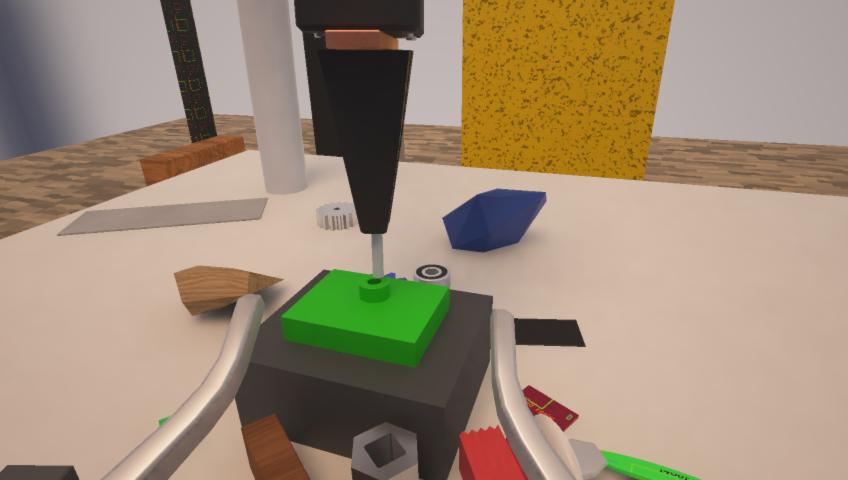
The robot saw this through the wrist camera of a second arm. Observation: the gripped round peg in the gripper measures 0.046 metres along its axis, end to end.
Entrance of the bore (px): [374, 280]
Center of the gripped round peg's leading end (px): [378, 276]
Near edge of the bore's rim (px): [374, 283]
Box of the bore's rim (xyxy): [367, 277, 380, 283]
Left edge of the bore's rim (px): [367, 281]
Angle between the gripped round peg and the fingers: 0°
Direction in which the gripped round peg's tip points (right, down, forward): [0.00, 0.93, 0.36]
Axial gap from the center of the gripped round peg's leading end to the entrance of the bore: 2 mm
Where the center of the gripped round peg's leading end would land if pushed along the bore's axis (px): [378, 281]
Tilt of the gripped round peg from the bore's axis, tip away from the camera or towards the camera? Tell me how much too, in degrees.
Towards, 3°
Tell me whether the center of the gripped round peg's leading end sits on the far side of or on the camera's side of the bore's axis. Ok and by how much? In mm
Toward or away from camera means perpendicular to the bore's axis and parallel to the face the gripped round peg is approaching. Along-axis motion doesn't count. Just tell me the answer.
Camera's side, 1 mm
